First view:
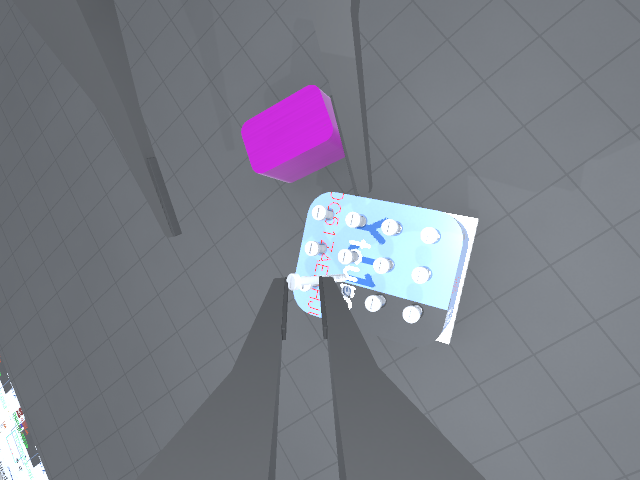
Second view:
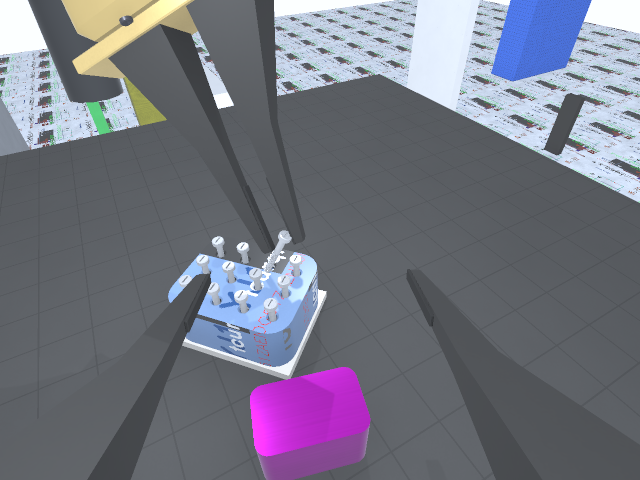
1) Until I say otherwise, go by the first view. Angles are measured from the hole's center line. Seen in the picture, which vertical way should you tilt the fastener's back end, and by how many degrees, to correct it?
Down, 5°
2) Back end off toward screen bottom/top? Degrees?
Toward screen top, 5°
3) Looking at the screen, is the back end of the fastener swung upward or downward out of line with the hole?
upward
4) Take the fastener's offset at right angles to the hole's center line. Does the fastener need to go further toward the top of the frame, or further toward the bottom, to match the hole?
Further toward the bottom
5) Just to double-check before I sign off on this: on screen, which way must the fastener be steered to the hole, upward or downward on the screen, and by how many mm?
Downward, 5.1 mm
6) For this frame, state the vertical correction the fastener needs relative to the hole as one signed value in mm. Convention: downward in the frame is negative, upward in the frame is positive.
-5.1 mm
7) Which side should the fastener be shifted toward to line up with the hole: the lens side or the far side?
the far side
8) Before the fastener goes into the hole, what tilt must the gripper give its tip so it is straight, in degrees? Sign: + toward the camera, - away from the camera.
-25°
